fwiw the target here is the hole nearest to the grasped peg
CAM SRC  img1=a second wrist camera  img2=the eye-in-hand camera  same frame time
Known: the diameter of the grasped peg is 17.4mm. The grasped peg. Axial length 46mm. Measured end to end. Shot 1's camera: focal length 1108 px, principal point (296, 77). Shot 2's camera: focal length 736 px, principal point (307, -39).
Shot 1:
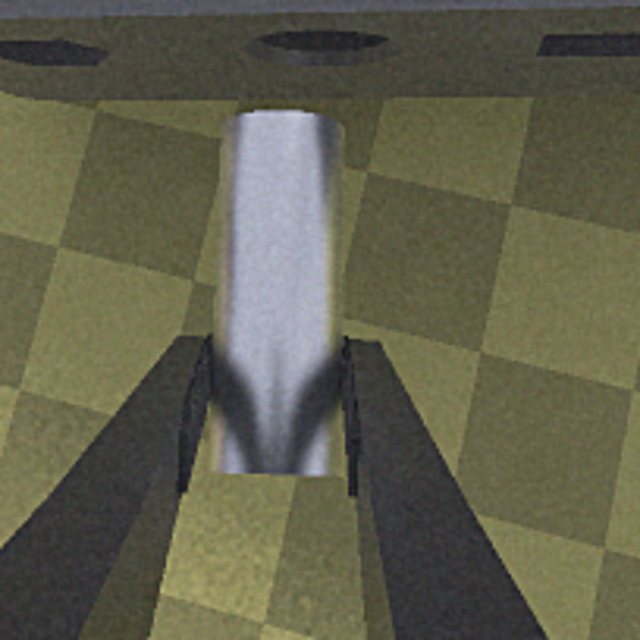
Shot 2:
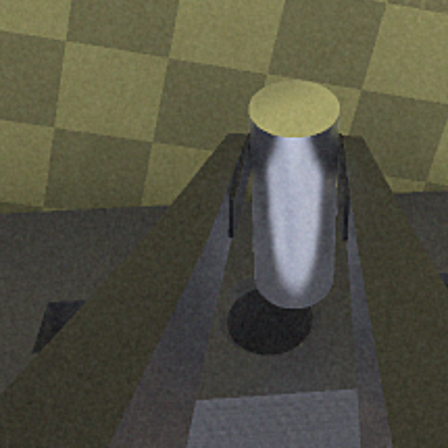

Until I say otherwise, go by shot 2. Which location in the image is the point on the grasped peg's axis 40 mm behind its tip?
(294, 131)

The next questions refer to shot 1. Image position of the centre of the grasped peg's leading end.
(282, 128)

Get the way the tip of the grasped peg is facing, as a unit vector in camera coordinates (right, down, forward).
[0.02, -0.95, 0.31]

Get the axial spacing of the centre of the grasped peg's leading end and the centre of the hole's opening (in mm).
11.5 mm

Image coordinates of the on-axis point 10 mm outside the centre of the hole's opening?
(322, 118)

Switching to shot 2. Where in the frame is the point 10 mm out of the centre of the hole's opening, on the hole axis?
(269, 277)

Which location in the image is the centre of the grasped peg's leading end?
(294, 274)

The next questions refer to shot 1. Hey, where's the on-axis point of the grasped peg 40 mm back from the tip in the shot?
(275, 424)

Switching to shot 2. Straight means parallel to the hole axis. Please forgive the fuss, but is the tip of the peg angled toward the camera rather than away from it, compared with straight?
No

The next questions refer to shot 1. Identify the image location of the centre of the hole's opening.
(322, 49)

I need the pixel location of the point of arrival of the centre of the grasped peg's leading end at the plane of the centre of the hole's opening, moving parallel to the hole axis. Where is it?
(283, 48)

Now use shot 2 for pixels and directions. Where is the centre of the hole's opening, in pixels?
(269, 312)

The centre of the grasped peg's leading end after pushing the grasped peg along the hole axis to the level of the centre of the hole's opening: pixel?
(294, 314)
